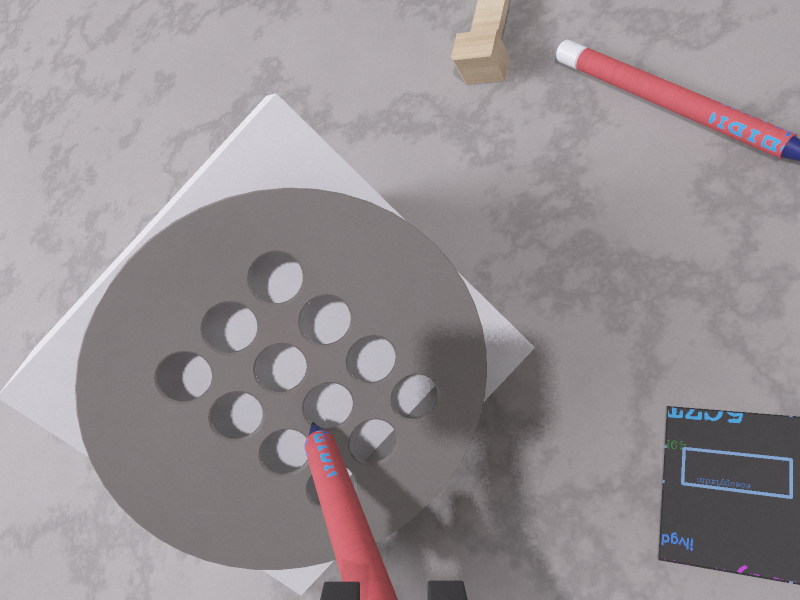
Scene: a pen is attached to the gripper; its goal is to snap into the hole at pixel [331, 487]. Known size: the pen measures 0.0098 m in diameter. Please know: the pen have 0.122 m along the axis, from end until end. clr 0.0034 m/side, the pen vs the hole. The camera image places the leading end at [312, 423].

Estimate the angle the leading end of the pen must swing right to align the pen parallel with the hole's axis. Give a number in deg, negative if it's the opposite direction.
1
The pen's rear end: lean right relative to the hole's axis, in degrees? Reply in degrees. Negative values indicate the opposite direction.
1
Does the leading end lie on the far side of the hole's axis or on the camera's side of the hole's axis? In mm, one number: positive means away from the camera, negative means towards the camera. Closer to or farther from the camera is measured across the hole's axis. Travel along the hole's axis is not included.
-25.2
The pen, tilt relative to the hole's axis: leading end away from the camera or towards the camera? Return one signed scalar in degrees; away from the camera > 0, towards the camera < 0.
1
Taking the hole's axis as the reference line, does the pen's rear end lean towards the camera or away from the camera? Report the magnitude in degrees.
1° towards
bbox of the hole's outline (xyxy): [307, 465, 355, 508]
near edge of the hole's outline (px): [325, 466]
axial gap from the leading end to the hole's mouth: 0.2 mm
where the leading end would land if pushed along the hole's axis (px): [312, 423]
